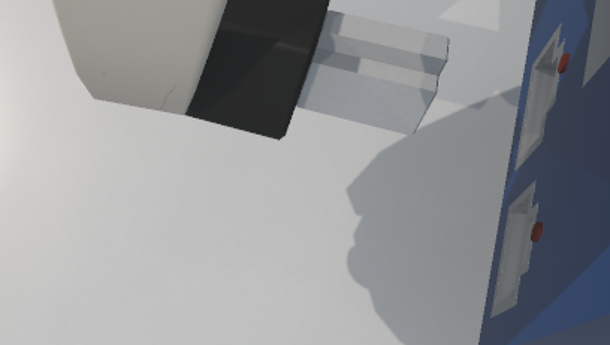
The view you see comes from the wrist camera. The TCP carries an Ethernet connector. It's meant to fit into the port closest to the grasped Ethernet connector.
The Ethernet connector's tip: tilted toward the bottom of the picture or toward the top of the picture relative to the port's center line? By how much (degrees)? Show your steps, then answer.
Tip at (428, 87)
20 mm back along its center line: (272, 50)
If it were straight, that would be at (267, 76)
The difference has a component of 26.0 px toward the top of the picture
At about 8.05 px/mm, that's 26.0 / 8.05 = 3.2 mm
Its tail end leans asin(3.2 / 20) = 9° that way, so its tip points toward the bottom of the picture
Answer: Down, 9°

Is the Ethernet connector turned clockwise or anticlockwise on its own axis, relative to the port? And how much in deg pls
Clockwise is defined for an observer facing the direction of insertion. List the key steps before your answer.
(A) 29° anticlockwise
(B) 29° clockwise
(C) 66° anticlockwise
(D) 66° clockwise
Across its tip, its midline runs from (413, 115) to (445, 56)
Matched to the port, that would run from (416, 102) to (441, 70)
So it's rolled about 29° anticlockwise
Answer: A

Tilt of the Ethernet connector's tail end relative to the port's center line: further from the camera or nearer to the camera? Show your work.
If it were straight, the Ethernet connector would be seen about 85° from end-on
It's seen about 80° from end-on
Its tail end leans 85 - 80 = 5° nearer to the camera, so its tip points further from the camera
Answer: Nearer

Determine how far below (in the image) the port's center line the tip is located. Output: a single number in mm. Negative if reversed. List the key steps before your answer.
Tip at (428, 87), port at (537, 100)
Gap along the axis ≈ 11.7 mm
Pushed straight in, it lands at (534, 94)
Its miss has a component of 5.7 px toward the top of the picture
Scale that way ≈ 9.13 px/mm
Offset = 5.7 / 9.13 = 0.6 mm
Answer: -0.6

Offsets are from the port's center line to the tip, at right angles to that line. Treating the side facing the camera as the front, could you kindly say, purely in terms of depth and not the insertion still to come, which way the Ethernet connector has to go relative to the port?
Toward the front

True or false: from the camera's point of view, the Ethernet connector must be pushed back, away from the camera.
False
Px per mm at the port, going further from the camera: 2.1
